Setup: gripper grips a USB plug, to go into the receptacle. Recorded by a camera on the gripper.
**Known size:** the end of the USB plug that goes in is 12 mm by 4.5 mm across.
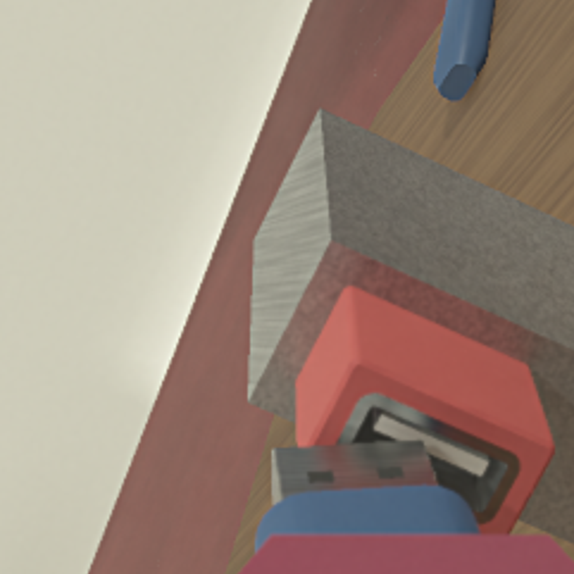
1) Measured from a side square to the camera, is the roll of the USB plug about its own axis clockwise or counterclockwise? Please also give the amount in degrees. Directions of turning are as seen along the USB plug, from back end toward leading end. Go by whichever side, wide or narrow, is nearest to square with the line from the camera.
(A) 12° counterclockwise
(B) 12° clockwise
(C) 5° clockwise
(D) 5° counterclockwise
B
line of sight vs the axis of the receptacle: 26°
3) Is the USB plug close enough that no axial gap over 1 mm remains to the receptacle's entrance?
yes
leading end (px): [347, 468]
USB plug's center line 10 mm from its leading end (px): [362, 529]
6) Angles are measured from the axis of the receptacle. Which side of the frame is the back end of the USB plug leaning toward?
Right
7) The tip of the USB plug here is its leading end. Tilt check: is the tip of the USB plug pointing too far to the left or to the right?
left
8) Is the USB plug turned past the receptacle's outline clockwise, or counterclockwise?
counterclockwise
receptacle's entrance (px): [427, 459]
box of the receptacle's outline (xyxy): [344, 404, 509, 513]
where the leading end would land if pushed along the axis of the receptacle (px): [347, 465]
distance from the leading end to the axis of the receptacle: 6.3 mm
